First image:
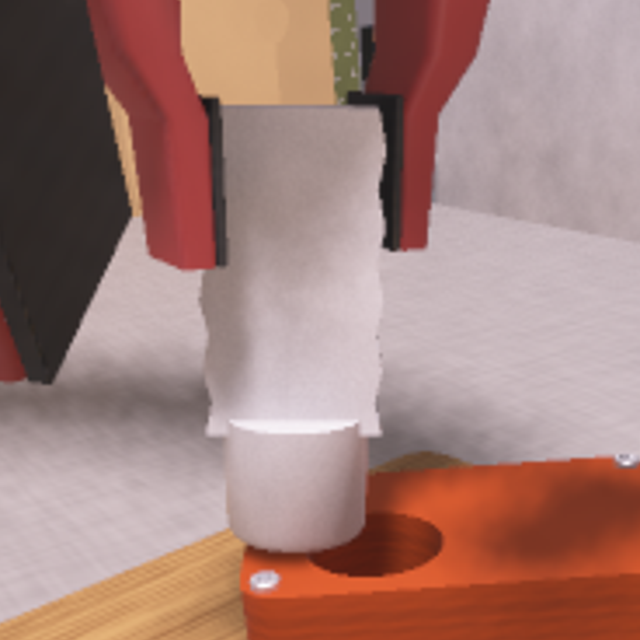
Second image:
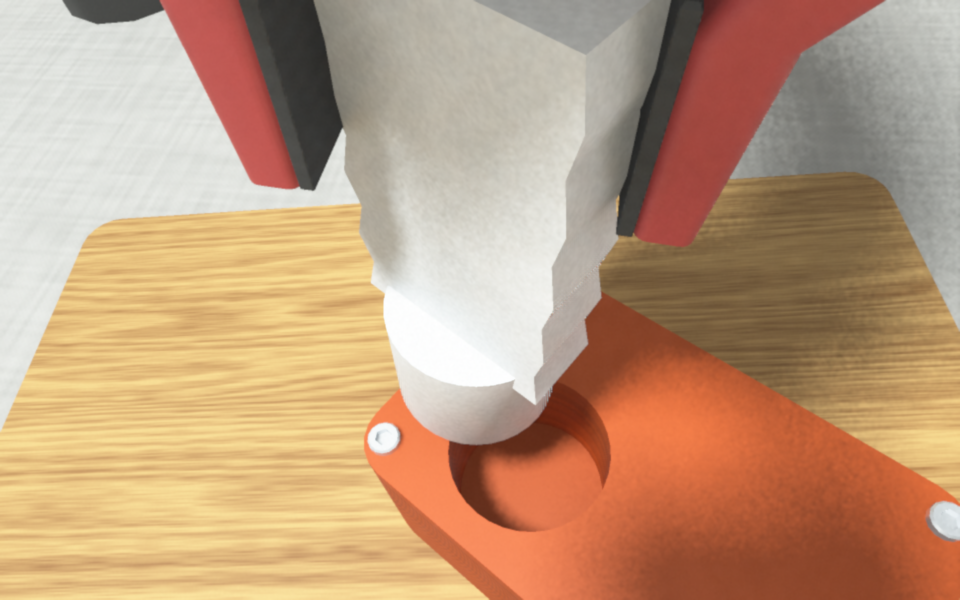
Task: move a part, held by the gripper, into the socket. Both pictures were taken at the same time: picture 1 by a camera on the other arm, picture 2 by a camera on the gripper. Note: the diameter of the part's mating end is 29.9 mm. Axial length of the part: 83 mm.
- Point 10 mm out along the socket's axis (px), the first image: (371, 500)
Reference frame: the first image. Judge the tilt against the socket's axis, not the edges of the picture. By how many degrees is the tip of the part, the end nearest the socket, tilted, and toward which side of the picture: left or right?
5° to the left
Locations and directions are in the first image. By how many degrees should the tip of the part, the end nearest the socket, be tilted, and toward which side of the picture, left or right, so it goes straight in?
5° to the right
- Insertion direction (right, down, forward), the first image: [0.07, 0.88, 0.48]
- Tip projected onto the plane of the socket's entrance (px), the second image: (477, 382)
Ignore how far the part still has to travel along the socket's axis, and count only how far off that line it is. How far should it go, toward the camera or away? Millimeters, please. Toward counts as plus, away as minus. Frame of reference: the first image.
+5.5 mm
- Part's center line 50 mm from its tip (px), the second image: (475, 199)
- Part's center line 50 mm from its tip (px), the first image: (292, 289)
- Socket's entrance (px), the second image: (528, 448)
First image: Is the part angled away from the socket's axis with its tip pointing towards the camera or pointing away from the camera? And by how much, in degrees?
Towards, 2°
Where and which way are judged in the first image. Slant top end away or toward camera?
toward
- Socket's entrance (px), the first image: (374, 543)
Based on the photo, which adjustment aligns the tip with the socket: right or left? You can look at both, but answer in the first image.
Right
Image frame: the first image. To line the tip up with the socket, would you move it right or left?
Right
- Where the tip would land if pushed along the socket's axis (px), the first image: (298, 538)
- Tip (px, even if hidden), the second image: (476, 374)
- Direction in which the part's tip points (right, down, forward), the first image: [-0.01, 0.90, 0.44]
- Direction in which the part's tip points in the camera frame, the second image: [0.00, 0.55, 0.83]
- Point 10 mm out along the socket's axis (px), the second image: (527, 427)
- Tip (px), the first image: (296, 524)
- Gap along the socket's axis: 3.4 mm
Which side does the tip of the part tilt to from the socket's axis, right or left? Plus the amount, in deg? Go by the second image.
Left, 5°
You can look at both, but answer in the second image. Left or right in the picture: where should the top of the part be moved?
Left
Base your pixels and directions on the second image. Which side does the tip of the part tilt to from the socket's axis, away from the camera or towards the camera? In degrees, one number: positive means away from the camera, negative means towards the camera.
+2
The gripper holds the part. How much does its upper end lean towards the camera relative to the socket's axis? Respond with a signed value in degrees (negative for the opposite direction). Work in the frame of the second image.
+2
